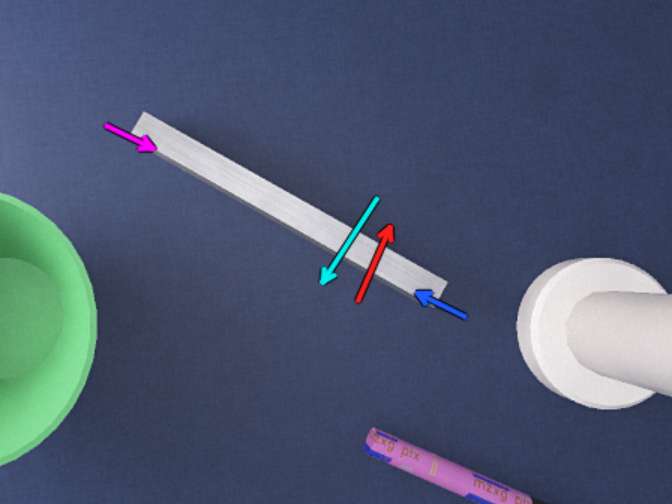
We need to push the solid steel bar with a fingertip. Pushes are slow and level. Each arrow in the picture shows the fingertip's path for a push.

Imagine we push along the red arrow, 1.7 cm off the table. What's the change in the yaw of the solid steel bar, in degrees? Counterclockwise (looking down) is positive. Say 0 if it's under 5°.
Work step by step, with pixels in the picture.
The push goes from (358, 300) to (390, 227).
In the picture, it goes mostly up.
The center of mass is at (285, 210).
The push's line passes right of the center of mass.
Pushing up, right of the center of mass, turns it counterclockwise.
Answer: 18
